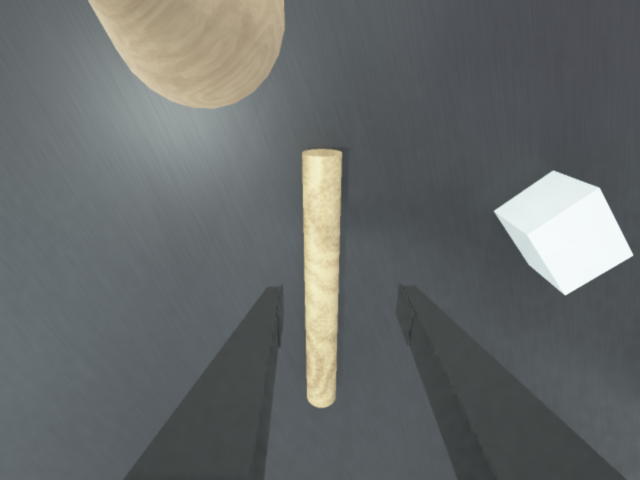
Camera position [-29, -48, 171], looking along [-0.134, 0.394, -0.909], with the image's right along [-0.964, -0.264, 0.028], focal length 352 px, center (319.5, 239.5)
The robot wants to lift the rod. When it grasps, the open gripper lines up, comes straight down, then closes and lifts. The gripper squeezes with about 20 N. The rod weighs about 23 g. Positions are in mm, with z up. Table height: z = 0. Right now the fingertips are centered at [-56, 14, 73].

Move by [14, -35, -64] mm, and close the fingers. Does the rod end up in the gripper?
Yes

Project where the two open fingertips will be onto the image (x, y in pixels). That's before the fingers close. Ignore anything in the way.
[280, 149] and [363, 149]

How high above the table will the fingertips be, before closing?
9 mm

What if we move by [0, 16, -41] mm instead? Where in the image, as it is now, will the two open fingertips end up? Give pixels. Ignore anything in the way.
[281, 276] and [364, 275]

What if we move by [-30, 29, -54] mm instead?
[335, 297] and [408, 296]

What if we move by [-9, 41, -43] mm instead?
[288, 322] and [365, 321]

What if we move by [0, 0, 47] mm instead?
[268, 428] and [447, 425]
